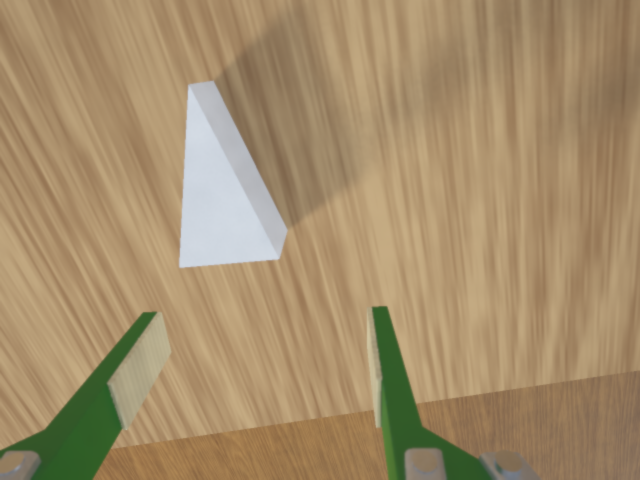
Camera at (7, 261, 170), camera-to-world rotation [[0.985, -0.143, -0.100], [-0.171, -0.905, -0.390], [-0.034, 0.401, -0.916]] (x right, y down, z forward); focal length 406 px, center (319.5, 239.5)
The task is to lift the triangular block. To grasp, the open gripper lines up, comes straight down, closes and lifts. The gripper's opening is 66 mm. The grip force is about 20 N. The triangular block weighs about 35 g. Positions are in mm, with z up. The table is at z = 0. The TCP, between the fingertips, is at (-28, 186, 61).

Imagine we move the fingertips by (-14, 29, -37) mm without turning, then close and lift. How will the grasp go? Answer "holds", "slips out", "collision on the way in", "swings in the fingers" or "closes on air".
holds

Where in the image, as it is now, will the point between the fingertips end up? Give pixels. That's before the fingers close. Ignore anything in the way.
(228, 214)

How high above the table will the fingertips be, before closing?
25 mm
